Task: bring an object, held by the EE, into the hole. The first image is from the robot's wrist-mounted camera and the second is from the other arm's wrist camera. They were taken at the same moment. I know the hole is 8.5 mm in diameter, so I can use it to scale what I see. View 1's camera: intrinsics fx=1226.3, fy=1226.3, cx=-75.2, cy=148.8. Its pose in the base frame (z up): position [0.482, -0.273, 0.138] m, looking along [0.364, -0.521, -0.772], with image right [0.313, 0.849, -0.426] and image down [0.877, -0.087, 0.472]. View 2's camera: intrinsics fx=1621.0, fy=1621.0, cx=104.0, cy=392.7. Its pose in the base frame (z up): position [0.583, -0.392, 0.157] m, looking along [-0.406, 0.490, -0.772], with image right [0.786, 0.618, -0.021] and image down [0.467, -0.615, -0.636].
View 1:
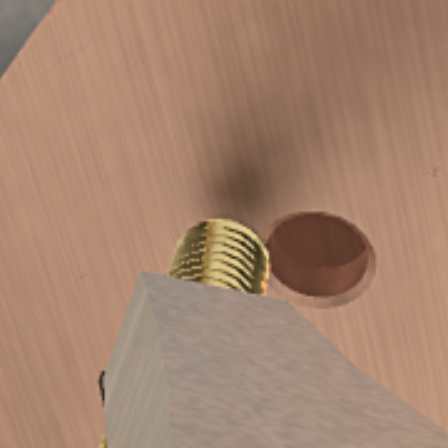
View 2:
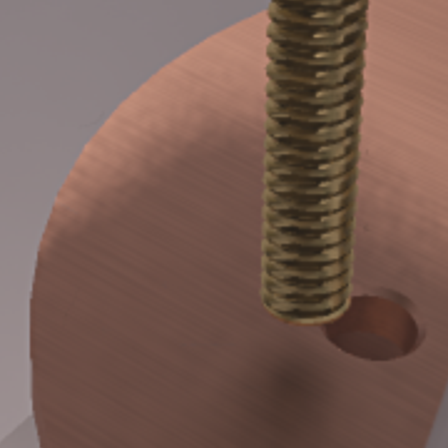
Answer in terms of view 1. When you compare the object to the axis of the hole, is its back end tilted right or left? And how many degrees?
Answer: right, 1°

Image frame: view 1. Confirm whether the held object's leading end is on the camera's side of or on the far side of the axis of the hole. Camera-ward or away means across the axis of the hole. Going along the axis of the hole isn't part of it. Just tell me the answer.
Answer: camera's side

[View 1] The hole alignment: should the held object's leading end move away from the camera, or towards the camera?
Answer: away

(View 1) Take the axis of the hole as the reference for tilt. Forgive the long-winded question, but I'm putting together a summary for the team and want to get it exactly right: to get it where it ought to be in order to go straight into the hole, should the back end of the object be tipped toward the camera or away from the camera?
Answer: Away

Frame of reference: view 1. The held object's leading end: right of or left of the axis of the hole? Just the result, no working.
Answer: left

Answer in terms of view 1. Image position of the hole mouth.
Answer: (315, 260)

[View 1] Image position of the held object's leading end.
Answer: (222, 259)

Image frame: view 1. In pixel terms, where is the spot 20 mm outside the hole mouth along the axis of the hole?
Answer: (288, 408)

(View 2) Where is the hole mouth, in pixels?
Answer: (372, 321)

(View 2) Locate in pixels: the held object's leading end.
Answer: (305, 302)

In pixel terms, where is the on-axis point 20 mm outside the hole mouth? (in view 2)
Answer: (409, 147)

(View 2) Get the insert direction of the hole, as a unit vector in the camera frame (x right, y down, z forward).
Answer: [-0.03, 0.68, 0.73]

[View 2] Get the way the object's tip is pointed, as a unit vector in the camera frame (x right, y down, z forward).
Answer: [0.04, 0.79, 0.61]

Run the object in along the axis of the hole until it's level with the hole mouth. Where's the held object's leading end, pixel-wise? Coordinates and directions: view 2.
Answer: (299, 341)

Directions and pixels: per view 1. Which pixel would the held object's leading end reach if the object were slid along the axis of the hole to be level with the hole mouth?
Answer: (231, 230)
